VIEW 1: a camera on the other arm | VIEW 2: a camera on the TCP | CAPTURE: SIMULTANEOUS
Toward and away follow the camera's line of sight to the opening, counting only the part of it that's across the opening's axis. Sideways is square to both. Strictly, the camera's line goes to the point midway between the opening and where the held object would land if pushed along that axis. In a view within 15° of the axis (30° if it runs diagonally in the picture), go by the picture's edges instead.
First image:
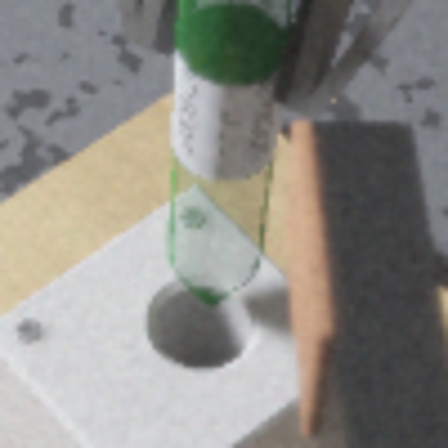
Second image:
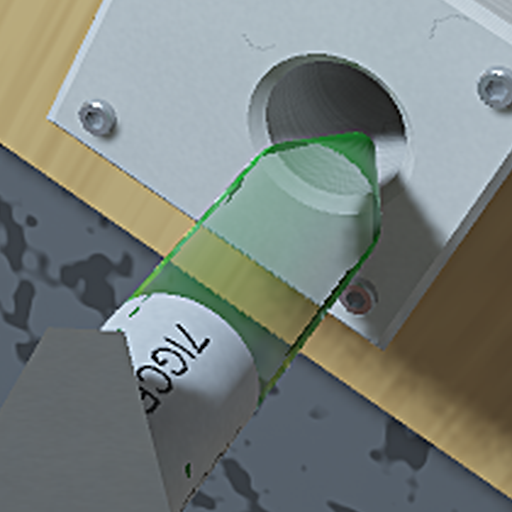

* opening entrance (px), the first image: (203, 322)
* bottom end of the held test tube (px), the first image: (211, 296)
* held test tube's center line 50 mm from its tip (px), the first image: (227, 103)
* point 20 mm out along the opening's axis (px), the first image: (208, 254)
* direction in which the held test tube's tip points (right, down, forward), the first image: [-0.01, 0.50, 0.86]
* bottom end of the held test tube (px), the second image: (359, 148)
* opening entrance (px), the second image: (330, 135)
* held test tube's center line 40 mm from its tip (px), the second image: (189, 356)
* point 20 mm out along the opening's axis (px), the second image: (251, 228)
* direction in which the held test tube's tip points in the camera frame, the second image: [0.47, -0.45, 0.76]
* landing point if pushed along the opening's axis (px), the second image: (365, 139)
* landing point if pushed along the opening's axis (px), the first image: (210, 302)
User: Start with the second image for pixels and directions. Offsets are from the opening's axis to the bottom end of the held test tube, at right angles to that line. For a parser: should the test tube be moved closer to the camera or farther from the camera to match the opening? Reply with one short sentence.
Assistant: It should be moved farther from the camera.
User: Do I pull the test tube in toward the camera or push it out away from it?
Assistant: Push it out away from the camera, 2.4 mm.
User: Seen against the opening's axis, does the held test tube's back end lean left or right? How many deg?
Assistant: 0°
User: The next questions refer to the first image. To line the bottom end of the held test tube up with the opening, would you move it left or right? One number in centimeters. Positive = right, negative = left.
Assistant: -0.09
